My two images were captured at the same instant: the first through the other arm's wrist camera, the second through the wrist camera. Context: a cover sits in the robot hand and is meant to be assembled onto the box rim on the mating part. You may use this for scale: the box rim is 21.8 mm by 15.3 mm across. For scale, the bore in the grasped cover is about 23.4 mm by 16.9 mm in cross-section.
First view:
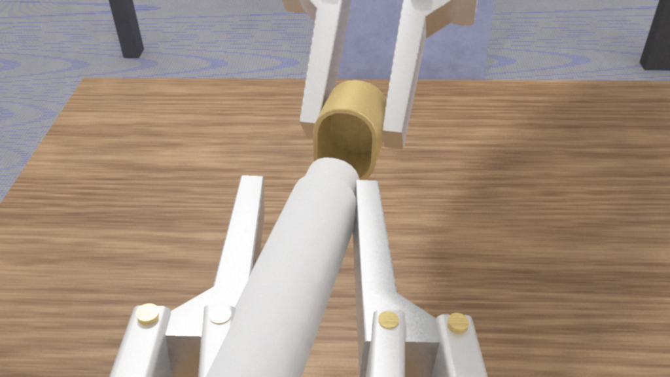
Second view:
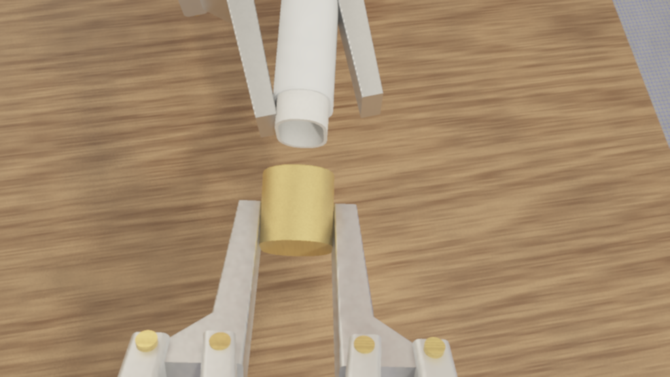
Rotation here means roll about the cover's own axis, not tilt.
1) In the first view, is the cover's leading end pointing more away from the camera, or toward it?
Toward
